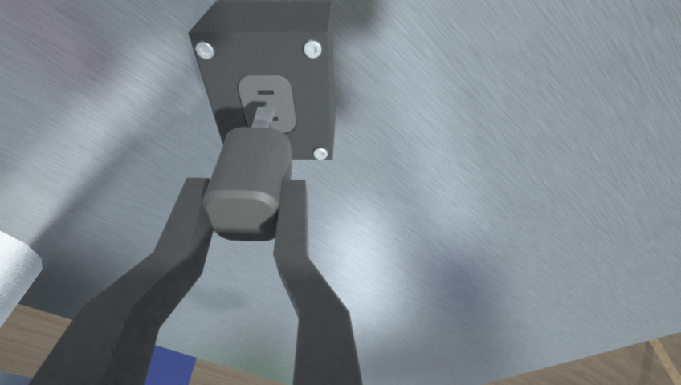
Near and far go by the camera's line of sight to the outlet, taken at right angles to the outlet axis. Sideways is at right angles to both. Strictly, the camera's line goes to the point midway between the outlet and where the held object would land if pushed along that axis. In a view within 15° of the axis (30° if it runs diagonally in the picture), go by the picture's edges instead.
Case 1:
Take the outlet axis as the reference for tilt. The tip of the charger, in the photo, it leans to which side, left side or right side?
left

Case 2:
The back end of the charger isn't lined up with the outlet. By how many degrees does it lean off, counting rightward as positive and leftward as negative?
+2°

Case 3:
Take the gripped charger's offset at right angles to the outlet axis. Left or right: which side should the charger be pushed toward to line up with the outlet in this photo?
left

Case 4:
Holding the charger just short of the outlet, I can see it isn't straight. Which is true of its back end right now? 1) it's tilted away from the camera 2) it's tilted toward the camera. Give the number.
1

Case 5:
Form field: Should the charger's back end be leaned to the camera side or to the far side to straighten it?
The back end should be leaned 2° to the camera side.
